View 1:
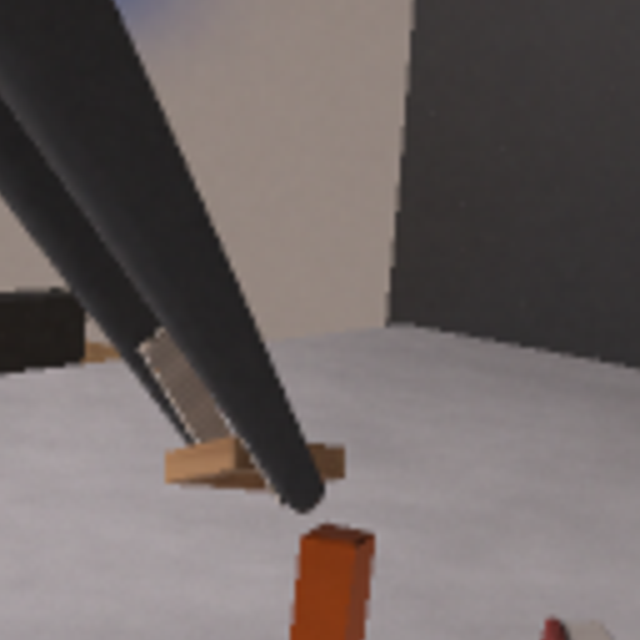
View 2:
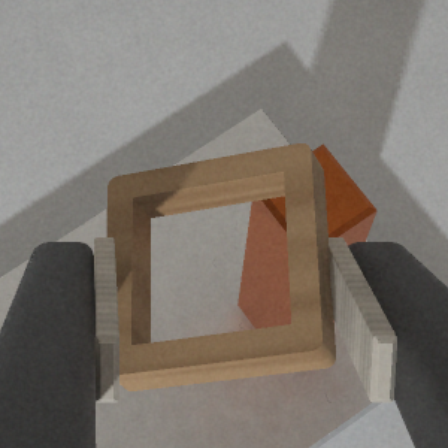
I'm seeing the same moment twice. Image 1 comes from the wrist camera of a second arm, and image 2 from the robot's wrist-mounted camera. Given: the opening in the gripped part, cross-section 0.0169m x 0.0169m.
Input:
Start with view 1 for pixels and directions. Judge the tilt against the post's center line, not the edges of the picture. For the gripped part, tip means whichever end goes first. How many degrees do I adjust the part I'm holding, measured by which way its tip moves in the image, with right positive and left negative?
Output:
-6°

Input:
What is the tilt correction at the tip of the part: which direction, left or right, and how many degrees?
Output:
Left, 6°

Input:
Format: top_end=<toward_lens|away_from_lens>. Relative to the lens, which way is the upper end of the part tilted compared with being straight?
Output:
top_end=away_from_lens

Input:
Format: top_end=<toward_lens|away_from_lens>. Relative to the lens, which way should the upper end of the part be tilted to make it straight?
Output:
top_end=toward_lens

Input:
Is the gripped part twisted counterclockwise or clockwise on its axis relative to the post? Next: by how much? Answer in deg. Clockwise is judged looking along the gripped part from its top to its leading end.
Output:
clockwise, 33 deg

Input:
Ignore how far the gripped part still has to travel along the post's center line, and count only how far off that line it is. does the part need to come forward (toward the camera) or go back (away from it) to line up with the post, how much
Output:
forward, 3 mm

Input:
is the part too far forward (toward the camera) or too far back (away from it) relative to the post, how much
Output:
too far back, 3 mm
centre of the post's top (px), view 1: [339, 532]
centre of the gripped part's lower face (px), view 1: [253, 481]
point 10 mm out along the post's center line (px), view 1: [345, 475]
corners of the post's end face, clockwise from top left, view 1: [306, 532], [325, 522], [371, 532], [353, 542]
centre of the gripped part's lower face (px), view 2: [225, 277]
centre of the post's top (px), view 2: [315, 197]
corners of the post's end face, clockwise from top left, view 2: [262, 189], [322, 149], [369, 206], [308, 248]
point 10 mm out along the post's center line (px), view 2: [324, 165]
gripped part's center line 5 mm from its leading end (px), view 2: [209, 259]
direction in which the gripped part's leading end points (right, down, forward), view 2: [0.40, 0.46, 0.79]
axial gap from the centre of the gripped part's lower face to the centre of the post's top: 7 mm
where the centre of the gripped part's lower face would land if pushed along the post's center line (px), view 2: [223, 295]
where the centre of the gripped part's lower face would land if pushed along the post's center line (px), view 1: [250, 519]

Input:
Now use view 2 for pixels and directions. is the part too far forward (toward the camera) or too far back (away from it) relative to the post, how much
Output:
too far forward, 13 mm

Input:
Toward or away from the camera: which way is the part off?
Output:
Toward the camera
